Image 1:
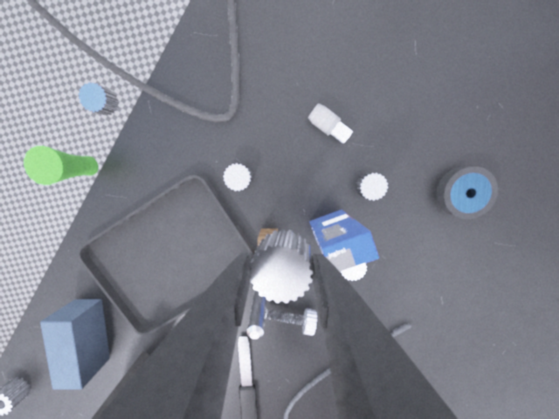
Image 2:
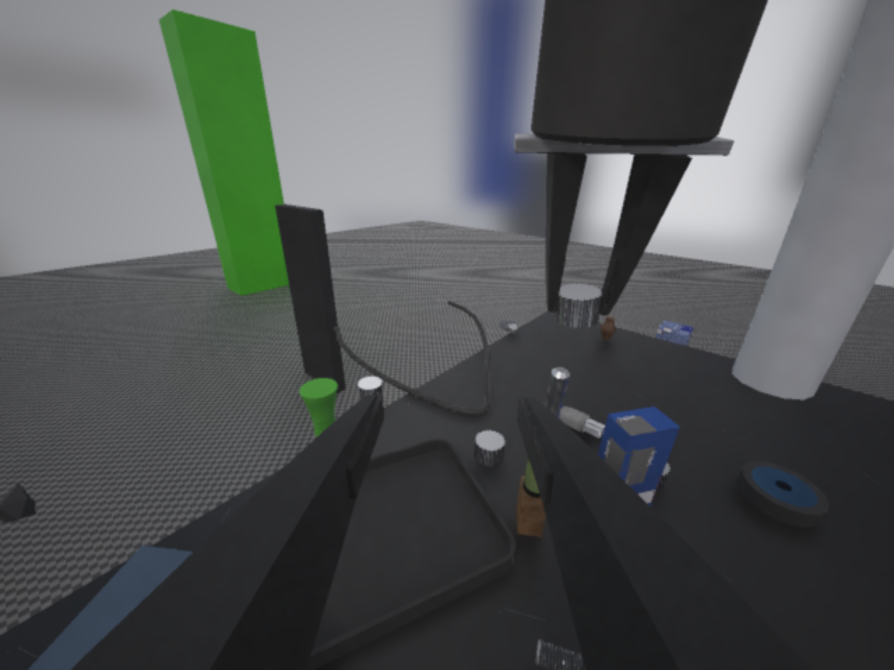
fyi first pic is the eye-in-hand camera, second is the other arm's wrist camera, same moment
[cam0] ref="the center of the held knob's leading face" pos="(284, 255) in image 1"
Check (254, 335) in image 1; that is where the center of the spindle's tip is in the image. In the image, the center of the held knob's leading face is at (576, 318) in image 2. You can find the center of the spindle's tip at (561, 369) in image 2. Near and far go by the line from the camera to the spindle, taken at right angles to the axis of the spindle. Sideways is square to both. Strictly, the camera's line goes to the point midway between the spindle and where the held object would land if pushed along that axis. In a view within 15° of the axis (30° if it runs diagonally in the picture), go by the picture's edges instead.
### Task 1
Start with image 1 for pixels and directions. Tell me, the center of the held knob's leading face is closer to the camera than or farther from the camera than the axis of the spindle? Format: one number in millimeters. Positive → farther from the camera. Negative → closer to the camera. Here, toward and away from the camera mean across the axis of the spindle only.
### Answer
-48.0

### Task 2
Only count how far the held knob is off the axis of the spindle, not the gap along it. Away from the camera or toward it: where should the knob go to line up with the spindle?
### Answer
Away from it

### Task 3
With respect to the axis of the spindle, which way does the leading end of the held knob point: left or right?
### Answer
right

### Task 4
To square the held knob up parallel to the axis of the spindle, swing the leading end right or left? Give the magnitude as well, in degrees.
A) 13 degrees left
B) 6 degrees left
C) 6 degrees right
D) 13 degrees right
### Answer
B

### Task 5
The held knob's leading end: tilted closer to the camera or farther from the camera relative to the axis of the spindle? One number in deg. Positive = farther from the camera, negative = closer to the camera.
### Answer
+3

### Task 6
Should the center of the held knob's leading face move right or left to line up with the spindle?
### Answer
left

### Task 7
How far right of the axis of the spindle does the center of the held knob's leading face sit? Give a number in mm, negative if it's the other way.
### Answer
+10.5

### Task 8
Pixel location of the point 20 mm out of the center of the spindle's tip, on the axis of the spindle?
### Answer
(249, 371)

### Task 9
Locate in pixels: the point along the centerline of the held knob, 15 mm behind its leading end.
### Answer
(280, 271)

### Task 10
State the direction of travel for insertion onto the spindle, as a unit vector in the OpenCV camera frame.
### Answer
[0.02, -0.31, 0.95]

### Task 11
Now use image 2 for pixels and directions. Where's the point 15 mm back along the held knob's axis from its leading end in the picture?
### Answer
(578, 295)

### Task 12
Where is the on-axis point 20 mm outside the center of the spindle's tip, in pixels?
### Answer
(568, 335)

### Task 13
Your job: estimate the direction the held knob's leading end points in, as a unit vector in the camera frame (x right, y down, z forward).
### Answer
[0.09, 0.87, 0.49]

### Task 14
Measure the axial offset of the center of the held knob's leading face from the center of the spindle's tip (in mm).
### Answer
2.1 mm

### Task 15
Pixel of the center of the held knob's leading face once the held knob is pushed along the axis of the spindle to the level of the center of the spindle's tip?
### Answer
(575, 321)

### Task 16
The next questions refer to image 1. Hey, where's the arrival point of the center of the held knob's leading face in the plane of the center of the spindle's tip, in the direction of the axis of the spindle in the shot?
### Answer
(284, 253)
